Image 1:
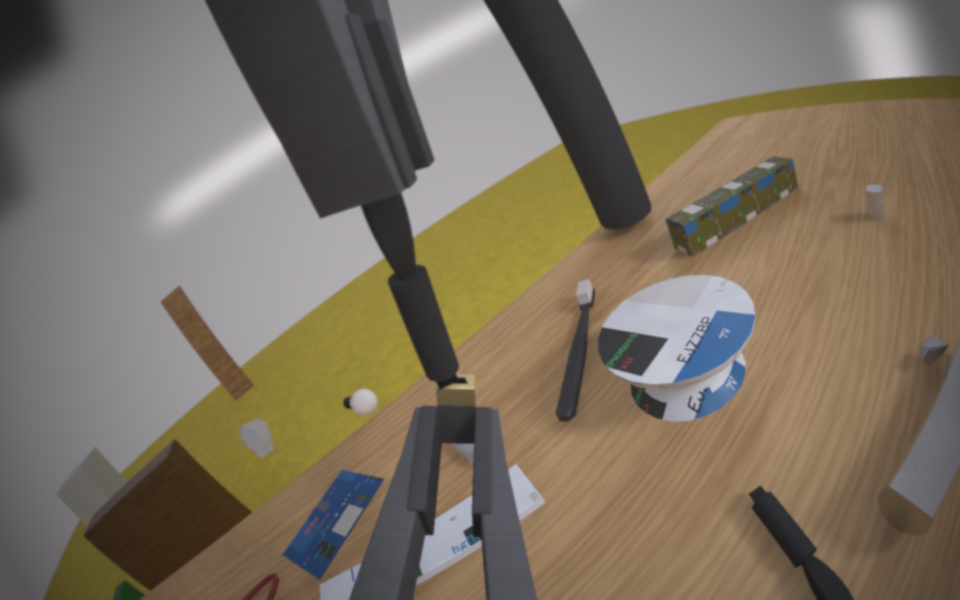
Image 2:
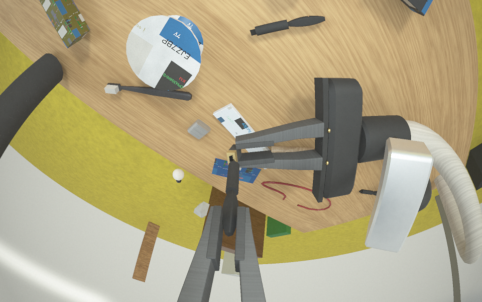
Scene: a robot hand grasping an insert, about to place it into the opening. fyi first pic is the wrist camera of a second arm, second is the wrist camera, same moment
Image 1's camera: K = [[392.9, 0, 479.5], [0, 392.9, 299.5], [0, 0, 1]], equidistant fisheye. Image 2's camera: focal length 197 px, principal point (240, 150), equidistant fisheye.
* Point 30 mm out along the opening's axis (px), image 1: (453, 290)
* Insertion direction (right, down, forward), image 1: [0.00, 0.92, 0.40]
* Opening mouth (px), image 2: (231, 159)
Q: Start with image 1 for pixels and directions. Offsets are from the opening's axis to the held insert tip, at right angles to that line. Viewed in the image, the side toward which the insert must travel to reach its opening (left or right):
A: Right
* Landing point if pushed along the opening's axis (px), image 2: (234, 161)
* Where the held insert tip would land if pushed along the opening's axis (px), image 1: (447, 385)
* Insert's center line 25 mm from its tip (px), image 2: (232, 180)
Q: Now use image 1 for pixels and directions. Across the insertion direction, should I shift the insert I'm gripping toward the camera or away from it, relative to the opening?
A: I should shift it away from the camera.
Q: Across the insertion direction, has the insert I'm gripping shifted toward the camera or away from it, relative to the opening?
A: It has shifted toward the camera.
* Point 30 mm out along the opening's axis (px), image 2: (220, 174)
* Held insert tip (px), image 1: (447, 383)
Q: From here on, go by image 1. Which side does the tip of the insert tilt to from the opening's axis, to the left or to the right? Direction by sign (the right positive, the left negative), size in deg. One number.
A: 13
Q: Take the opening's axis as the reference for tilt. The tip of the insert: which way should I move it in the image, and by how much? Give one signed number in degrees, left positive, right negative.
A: 13°
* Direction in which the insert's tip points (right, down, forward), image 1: [0.21, 0.81, 0.55]
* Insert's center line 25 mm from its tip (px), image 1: (422, 318)
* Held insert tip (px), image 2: (234, 161)
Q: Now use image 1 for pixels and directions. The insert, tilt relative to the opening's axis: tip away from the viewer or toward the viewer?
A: Away
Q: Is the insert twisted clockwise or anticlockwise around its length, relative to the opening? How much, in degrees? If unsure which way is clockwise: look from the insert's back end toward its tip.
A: Anticlockwise, 25 deg
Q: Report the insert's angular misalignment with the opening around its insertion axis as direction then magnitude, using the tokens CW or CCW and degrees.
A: CCW 25
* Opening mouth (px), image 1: (456, 380)
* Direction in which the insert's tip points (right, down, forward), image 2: [0.02, -0.54, 0.84]
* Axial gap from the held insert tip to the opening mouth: 1 mm
